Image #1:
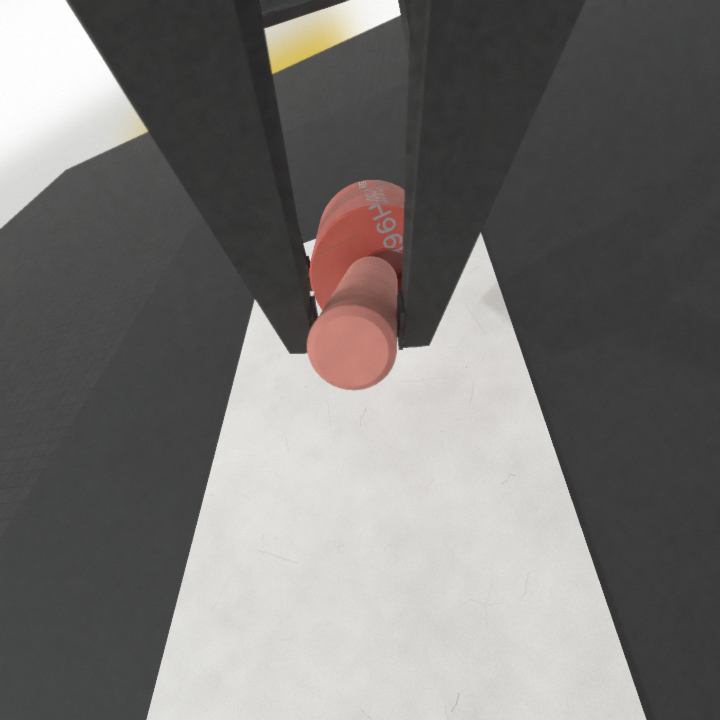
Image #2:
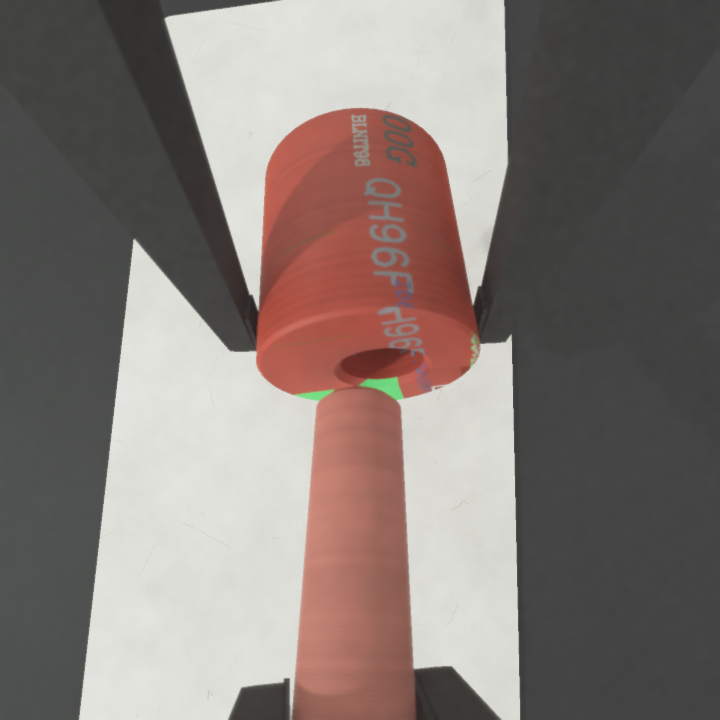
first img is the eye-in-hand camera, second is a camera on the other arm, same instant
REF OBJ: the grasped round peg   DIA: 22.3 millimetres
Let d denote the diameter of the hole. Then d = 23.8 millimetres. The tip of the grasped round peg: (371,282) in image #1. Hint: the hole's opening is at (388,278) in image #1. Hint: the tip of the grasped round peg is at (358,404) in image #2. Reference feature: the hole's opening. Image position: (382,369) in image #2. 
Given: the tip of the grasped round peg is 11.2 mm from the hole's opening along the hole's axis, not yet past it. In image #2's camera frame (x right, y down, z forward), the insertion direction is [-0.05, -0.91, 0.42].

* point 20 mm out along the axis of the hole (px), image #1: (391,295)
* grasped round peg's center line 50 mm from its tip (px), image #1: (362,313)
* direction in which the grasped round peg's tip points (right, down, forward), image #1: [0.08, -0.36, 0.93]
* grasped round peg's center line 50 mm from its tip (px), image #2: (355,624)
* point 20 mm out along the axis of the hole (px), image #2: (388,439)
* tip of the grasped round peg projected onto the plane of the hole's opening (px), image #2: (356,365)
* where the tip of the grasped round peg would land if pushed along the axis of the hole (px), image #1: (370,273)
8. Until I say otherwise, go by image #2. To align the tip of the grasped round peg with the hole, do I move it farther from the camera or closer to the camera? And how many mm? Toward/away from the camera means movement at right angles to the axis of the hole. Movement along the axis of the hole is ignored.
farther, 4.2 mm
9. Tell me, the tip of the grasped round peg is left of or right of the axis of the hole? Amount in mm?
left, 7.2 mm
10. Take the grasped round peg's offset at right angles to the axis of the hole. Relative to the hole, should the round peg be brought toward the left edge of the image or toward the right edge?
It should be brought toward the right edge.
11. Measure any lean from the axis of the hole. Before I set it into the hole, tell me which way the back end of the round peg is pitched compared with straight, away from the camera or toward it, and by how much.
Toward the camera by 11°
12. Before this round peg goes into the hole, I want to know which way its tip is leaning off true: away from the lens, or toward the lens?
Away from the lens
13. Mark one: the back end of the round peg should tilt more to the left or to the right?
right
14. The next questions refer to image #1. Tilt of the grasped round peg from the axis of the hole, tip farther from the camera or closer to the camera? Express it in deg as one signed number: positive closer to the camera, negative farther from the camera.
-10
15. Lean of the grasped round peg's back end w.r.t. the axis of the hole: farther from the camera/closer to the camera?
closer
